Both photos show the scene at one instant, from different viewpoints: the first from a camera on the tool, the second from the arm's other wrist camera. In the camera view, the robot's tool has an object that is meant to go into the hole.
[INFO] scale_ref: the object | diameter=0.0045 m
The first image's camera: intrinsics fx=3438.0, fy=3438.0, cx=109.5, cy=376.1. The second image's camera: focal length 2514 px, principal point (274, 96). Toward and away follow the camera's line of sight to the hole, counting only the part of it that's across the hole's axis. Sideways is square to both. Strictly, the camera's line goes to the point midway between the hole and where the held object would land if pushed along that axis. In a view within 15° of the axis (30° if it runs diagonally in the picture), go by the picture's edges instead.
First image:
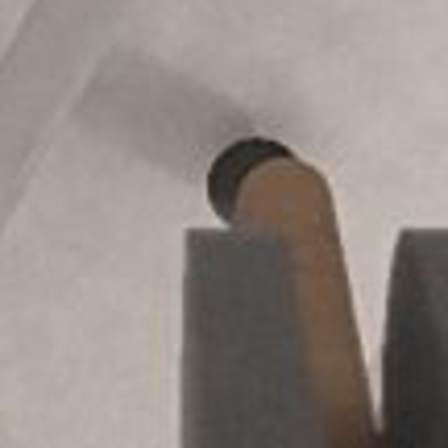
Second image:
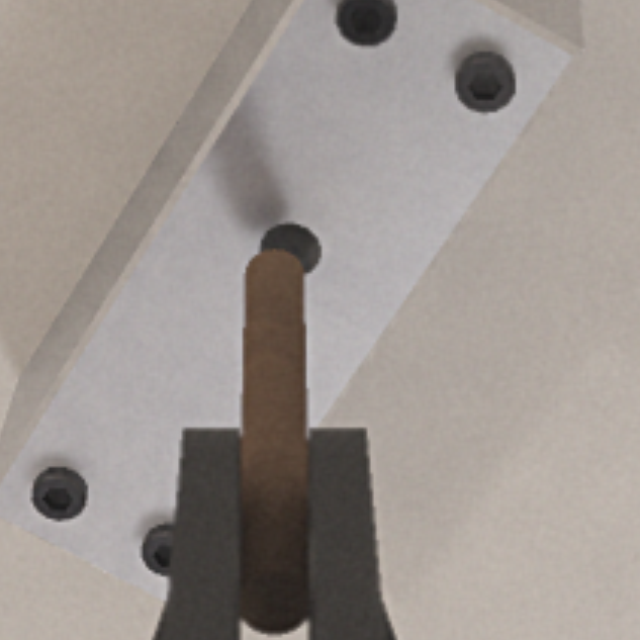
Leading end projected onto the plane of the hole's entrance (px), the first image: (275, 180)
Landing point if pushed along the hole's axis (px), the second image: (278, 252)
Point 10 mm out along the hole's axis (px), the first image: (282, 250)
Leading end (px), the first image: (284, 203)
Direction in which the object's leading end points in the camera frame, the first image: [0.00, -0.36, 0.93]
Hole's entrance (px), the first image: (255, 185)
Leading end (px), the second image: (274, 276)
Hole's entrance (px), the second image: (290, 250)
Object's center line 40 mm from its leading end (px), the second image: (274, 589)
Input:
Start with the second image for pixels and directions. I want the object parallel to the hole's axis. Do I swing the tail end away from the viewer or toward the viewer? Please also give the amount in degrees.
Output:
Away, 2°
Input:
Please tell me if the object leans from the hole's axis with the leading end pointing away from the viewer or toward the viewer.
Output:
Away
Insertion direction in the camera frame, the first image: [-0.08, -0.34, 0.94]
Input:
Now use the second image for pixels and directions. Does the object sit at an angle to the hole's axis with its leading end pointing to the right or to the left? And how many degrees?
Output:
Left, 4°
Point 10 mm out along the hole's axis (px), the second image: (280, 316)
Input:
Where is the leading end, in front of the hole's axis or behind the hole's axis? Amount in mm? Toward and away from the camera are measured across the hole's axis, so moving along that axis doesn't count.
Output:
Behind, 0.3 mm
